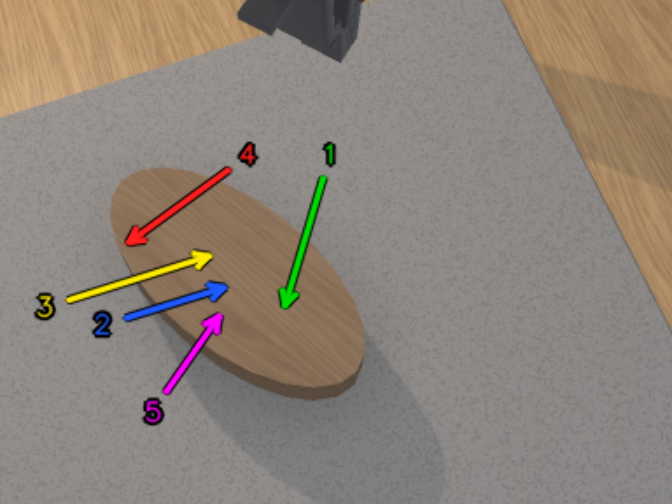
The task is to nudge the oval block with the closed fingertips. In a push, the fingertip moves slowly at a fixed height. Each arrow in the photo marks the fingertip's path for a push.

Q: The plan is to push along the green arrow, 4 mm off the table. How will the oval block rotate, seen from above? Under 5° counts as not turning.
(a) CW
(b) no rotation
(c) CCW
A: a
